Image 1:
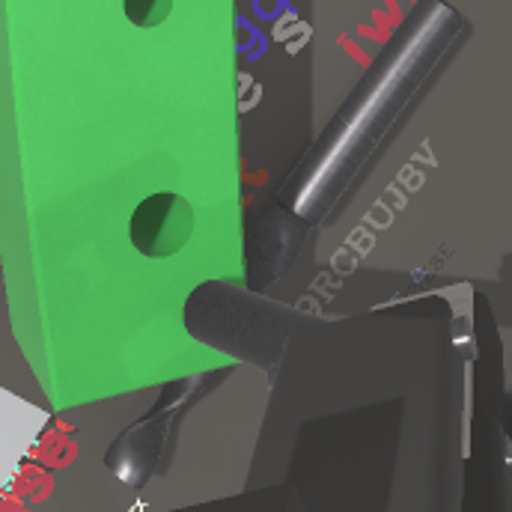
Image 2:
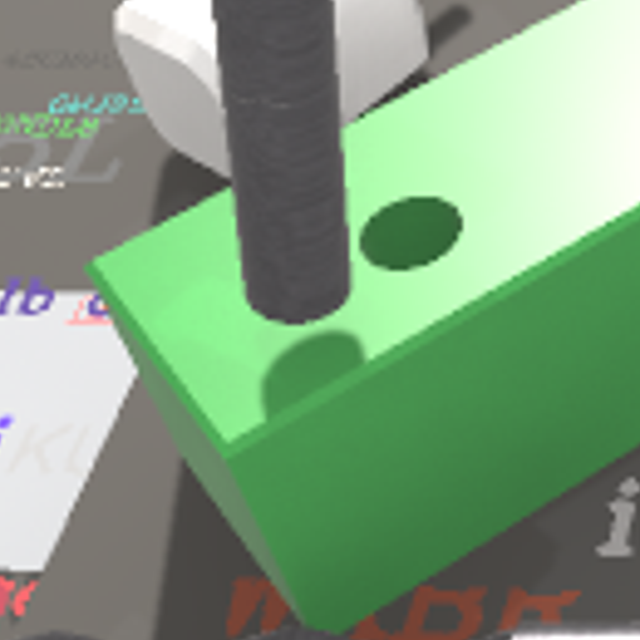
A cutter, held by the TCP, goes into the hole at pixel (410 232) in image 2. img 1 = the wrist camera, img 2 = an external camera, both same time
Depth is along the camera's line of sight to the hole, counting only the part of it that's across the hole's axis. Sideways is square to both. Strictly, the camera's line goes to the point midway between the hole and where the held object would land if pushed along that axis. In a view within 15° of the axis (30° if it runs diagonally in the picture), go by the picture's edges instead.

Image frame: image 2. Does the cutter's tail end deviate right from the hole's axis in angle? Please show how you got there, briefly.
Leading end at (298, 292)
30 mm back along its center line: (280, 88)
If it were straight, that would be at (212, 90)
The difference has a component of 64.3 px right
At about 10.35 px/mm, that's 64.3 / 10.35 = 6.2 mm
Its tail end leans asin(6.2 / 30) = 12° that way, so its leading end points left
Final answer: yes
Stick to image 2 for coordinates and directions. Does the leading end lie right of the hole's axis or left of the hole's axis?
left
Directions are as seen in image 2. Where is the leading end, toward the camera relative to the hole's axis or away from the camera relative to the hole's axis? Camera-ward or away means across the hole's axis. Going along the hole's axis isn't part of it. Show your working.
Image 2: leading end at (298, 292), hole at (410, 232)
Image 1: leading end at (208, 310), hole at (162, 225)
Let g be the gap along the axis, d the offset away from image 2's camera, and s the offset to the right in image 2
s ≈ -13.8 mm
In image 2 it looks -2.2 mm out along the axis: 0.74 g + 0.67 d + 0.02 s = -2.2
In image 1 it looks 16.5 mm out along the axis: 0.46 g - 0.67 d - 0.58 s = 16.5
Solving: g = 5.5 mm, d = -8.9 mm
Final answer: toward
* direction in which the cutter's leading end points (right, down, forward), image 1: [-0.66, -0.25, 0.70]
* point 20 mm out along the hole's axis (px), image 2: (364, 105)
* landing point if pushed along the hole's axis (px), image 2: (313, 326)
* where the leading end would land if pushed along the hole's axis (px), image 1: (197, 298)
